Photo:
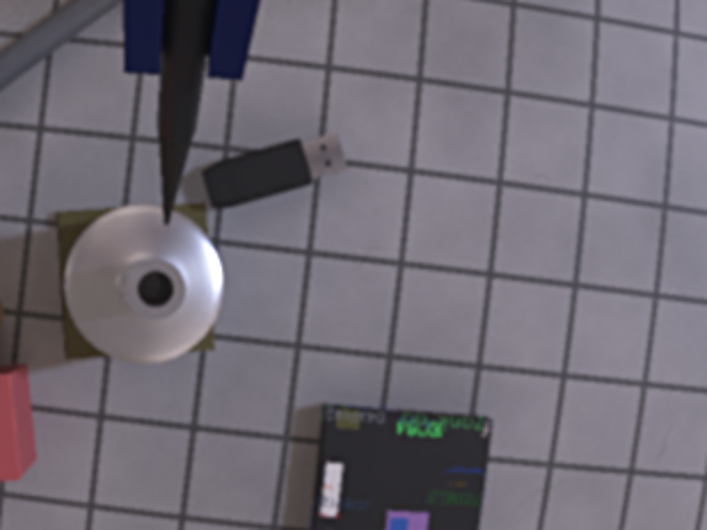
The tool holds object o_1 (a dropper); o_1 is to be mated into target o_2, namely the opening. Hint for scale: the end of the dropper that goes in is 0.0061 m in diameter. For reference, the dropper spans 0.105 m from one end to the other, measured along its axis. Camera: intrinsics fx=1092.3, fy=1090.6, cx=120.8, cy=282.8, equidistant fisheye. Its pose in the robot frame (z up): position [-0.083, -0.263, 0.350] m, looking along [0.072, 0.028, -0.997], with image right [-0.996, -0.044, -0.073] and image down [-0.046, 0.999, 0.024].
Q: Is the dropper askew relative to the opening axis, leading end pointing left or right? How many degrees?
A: right, 2°
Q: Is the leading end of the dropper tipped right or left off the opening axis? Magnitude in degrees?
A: right, 2°
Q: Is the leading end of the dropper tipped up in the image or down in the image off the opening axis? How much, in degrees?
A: down, 15°
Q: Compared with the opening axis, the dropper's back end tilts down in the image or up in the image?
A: up
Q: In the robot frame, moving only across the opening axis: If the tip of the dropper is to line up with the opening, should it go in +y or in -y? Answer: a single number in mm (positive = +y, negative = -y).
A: 14
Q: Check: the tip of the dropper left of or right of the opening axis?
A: right
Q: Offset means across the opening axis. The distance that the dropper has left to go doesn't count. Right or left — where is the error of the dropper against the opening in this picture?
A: Right
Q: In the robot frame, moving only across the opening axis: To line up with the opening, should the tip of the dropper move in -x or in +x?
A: +x
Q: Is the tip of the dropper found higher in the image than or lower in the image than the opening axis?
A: higher
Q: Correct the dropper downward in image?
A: Yes
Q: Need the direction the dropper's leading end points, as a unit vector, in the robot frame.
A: [0.05, 0.27, -0.96]
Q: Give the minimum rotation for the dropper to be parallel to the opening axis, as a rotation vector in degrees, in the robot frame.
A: [-15, -2, -1]
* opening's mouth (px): [155, 289]
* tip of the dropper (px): [166, 222]
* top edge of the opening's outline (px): [155, 270]
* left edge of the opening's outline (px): [137, 289]
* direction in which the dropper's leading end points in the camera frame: [0.01, 0.24, 0.97]
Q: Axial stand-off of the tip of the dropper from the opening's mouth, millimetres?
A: Unclear from nearly end-on: roughly 0 to 18 mm. A look from the side would help.
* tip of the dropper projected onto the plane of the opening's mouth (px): [163, 224]
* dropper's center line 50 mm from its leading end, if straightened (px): [186, 211]
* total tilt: 15°
